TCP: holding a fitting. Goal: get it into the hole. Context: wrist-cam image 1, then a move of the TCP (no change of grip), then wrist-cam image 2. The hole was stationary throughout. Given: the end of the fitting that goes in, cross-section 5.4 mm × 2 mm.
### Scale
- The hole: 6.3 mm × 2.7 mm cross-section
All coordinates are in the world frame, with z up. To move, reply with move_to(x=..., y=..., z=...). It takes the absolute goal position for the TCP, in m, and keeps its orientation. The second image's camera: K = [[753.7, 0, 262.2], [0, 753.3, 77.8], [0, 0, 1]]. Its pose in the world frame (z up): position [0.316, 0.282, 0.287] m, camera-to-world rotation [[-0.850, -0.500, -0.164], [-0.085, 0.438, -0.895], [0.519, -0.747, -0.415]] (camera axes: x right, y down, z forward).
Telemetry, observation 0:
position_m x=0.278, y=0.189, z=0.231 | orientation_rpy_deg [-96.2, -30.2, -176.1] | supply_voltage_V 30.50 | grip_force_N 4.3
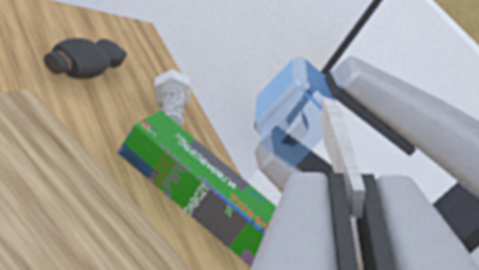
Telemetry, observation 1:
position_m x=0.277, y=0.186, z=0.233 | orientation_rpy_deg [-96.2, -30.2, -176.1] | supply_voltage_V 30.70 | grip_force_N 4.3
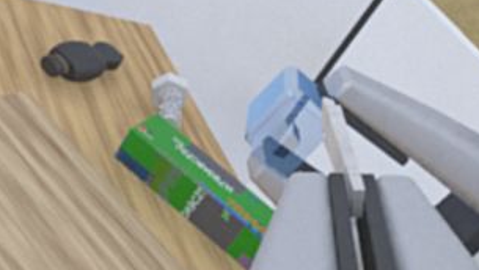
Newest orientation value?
[-96.2, -30.2, -176.1]
